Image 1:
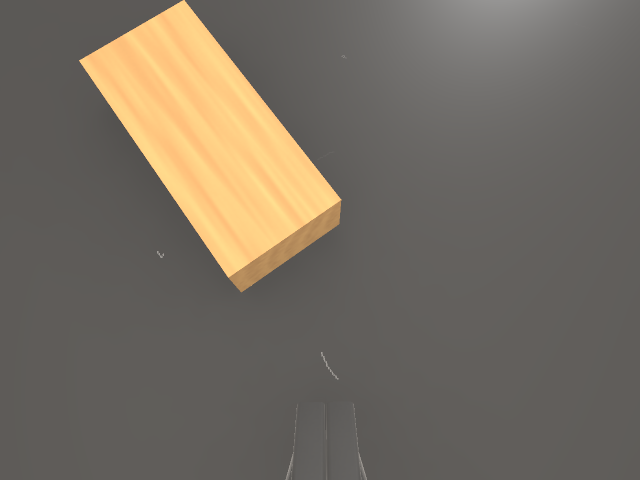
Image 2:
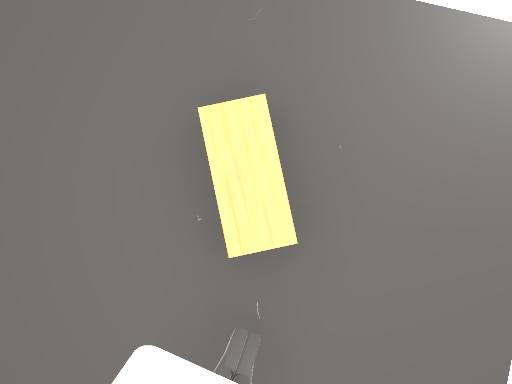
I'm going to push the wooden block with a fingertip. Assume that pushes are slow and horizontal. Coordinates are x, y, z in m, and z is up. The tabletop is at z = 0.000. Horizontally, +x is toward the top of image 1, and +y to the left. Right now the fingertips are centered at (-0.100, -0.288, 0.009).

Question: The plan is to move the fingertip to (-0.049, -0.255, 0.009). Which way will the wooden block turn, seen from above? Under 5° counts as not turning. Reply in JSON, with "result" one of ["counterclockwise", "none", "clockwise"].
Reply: {"result": "clockwise"}
